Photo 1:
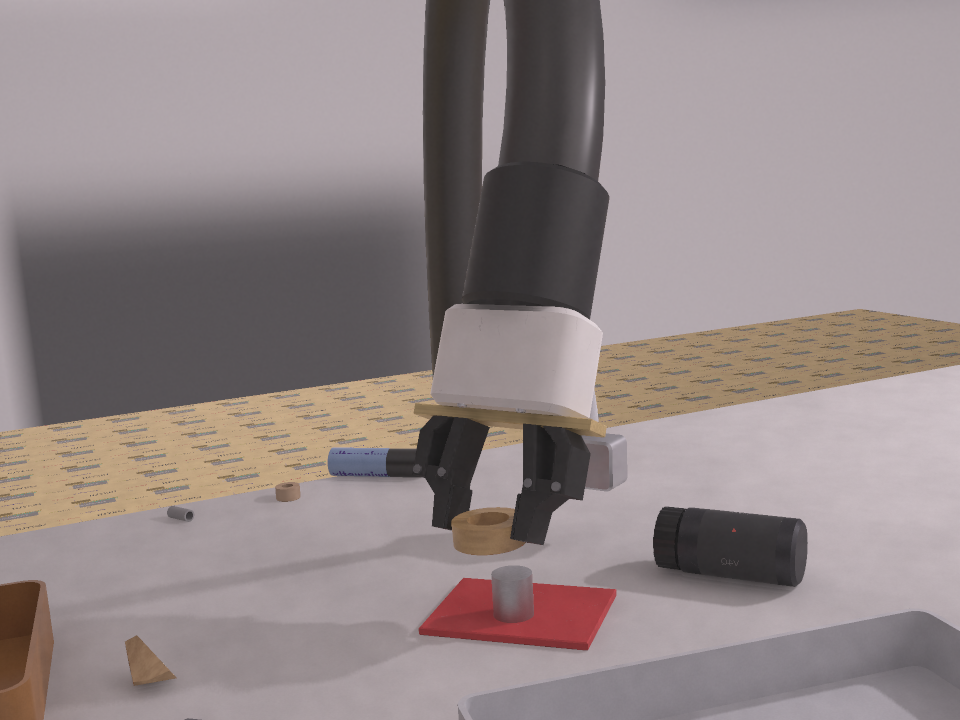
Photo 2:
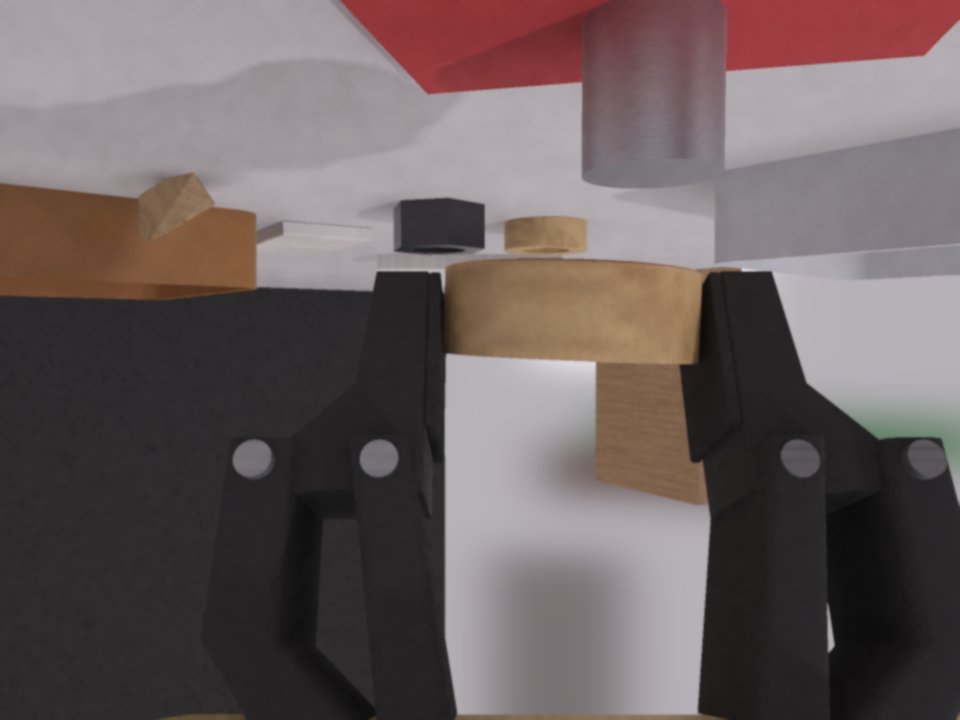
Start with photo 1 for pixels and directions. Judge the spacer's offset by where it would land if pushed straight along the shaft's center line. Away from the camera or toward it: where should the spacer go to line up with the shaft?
Toward it
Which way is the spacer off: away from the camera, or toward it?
away
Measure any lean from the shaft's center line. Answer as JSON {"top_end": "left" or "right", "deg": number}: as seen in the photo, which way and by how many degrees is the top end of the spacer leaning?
{"top_end": "left", "deg": 2}
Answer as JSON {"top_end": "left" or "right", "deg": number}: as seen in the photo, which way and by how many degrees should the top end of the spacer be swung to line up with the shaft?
{"top_end": "right", "deg": 2}
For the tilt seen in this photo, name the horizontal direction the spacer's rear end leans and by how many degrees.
Left, 2°
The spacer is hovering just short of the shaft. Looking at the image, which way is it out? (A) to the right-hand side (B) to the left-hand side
B
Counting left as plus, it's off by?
10 mm
